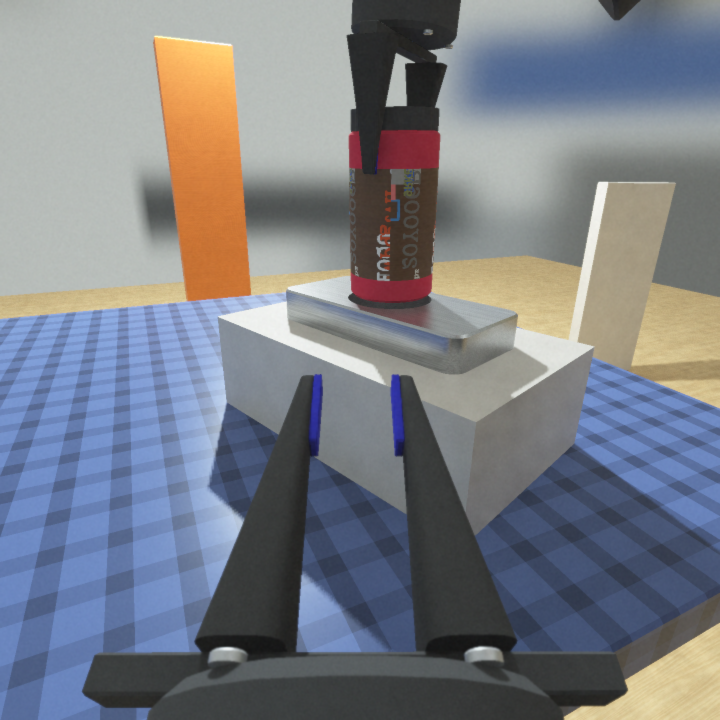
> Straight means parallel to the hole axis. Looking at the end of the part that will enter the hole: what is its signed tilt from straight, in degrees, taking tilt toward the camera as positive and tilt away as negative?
-3°

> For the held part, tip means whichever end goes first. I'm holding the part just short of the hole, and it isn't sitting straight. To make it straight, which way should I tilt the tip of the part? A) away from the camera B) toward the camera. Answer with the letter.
B
